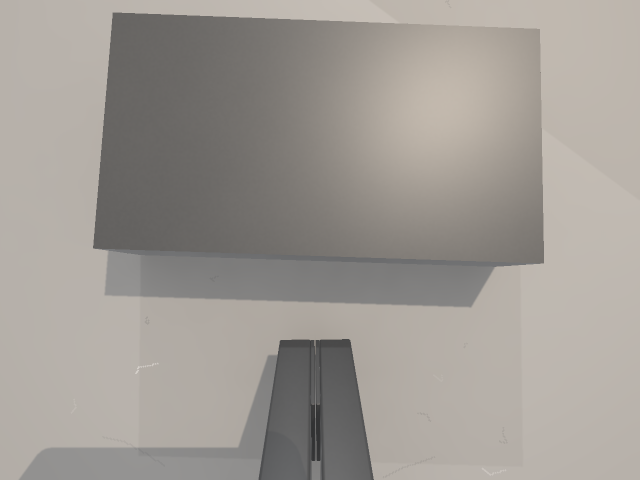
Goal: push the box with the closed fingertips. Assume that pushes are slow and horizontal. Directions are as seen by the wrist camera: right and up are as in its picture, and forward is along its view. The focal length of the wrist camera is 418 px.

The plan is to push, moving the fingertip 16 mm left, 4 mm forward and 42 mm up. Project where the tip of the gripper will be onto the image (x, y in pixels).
[250, 199]

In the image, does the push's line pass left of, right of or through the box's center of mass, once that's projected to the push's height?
Left of it

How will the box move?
It slides, and turns clockwise by about 20° (seen from above).

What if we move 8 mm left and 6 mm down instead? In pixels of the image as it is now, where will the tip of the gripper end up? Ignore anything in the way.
[282, 393]
